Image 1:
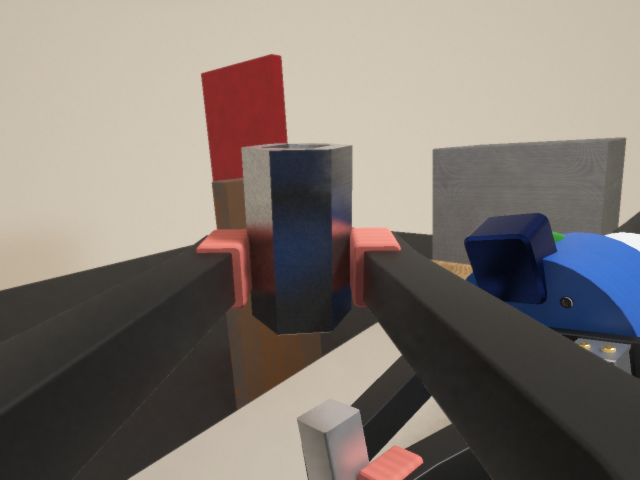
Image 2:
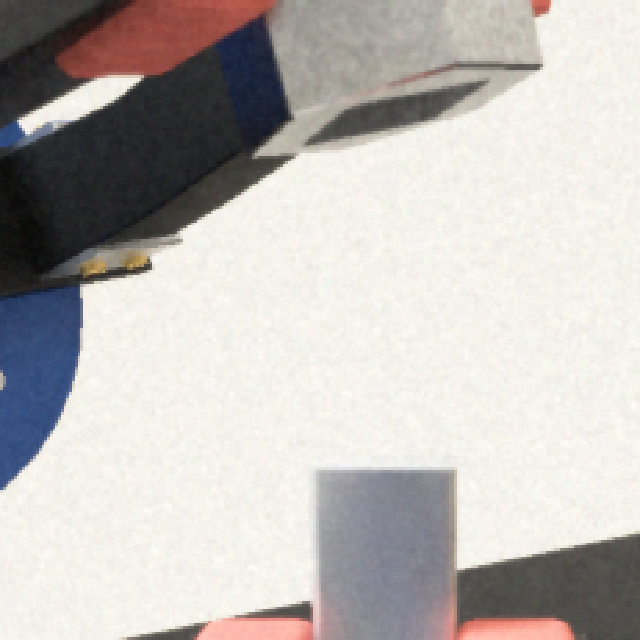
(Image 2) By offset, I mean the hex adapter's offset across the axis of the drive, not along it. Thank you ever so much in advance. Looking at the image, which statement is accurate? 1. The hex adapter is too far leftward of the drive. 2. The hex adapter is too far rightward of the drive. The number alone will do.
2

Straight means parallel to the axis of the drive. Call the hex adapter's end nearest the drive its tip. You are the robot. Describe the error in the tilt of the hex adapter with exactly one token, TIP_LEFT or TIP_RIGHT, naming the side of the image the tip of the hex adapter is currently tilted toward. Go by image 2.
TIP_RIGHT

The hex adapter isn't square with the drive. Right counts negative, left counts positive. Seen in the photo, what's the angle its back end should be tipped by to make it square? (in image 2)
-15°

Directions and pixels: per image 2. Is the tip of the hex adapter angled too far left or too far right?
Too far right

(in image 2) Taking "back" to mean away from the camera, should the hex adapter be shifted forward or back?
forward

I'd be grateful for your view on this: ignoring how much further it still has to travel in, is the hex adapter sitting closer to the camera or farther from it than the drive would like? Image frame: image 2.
farther
